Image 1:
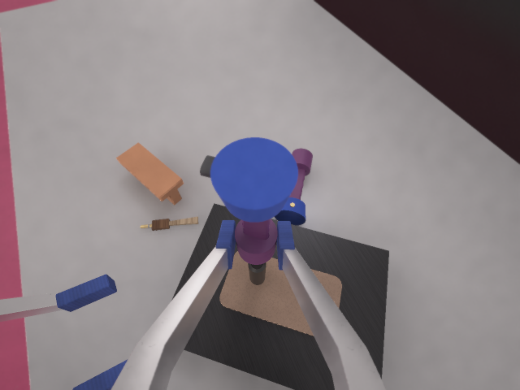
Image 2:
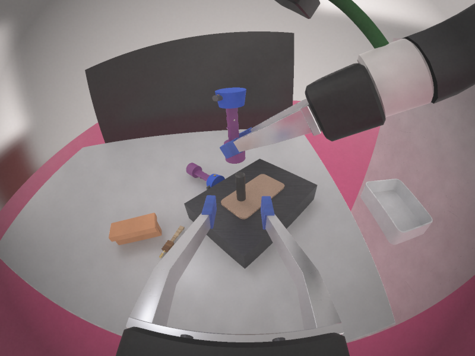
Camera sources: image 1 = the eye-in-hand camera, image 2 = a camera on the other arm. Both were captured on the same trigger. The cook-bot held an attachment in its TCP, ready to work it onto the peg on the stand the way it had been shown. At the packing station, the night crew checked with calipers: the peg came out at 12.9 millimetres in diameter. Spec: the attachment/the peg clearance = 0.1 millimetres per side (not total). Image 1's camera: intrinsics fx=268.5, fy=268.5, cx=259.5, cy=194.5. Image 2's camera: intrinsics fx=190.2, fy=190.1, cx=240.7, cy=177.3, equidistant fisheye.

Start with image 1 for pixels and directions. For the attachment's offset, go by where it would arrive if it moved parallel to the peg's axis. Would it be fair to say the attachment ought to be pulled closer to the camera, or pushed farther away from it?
pulled
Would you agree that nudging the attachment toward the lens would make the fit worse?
No
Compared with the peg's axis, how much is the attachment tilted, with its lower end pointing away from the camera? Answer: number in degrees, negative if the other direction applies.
0
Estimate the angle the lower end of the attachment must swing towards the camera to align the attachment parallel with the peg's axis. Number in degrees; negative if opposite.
0
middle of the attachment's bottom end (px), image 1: (256, 245)
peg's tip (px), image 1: (257, 262)
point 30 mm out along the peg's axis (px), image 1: (256, 248)
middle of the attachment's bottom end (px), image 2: (235, 158)
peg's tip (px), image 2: (239, 173)
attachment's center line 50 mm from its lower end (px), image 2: (232, 119)
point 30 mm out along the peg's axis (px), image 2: (238, 153)
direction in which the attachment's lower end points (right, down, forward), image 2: [0.05, 0.81, 0.59]
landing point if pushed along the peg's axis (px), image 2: (236, 172)
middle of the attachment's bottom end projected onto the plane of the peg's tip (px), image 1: (256, 256)
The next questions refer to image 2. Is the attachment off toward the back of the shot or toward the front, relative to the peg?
Toward the back
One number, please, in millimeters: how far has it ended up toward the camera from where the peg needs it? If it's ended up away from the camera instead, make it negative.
-2.4 mm
